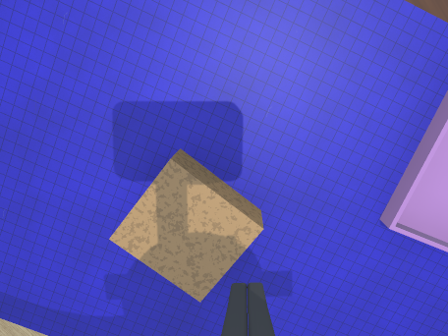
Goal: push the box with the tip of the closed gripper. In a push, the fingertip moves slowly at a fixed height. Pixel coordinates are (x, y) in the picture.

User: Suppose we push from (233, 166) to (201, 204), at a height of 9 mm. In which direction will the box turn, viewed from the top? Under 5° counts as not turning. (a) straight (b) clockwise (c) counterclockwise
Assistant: a
